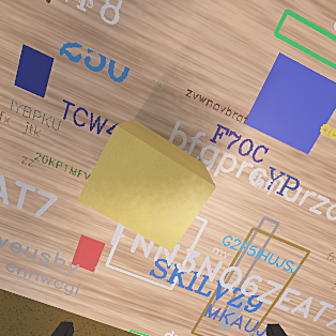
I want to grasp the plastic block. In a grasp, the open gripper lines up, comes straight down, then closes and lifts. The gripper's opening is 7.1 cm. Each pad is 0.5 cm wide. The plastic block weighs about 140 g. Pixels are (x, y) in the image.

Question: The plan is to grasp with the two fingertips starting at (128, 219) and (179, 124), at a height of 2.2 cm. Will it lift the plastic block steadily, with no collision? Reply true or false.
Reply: true
